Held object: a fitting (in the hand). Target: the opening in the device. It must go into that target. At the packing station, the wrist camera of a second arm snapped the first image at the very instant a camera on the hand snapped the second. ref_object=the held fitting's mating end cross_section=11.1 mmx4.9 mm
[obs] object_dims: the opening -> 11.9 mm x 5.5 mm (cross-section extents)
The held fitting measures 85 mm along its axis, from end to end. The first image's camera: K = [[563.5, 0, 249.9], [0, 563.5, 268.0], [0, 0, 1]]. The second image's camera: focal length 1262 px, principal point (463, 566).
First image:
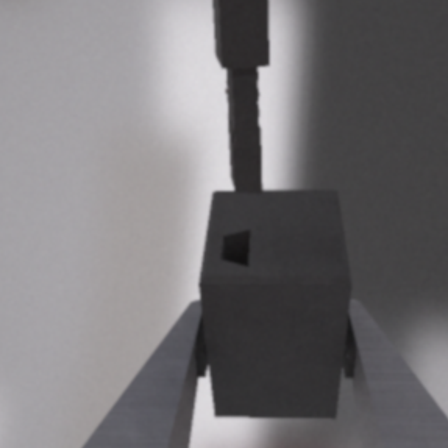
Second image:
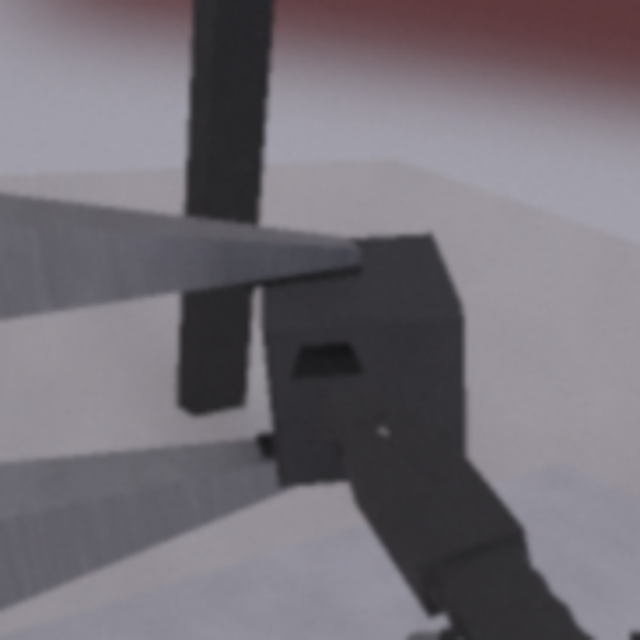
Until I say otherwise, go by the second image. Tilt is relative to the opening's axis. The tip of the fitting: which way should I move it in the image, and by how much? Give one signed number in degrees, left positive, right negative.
-12°
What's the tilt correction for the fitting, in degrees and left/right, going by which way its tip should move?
12° right
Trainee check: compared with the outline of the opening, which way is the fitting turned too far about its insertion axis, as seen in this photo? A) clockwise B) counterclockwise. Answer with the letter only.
B
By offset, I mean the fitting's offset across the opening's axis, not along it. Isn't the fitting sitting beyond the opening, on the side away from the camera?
Yes
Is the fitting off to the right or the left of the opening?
It's off to the right.
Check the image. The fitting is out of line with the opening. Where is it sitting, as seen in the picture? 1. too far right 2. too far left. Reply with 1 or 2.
1
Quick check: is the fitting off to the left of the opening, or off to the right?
It's off to the right.
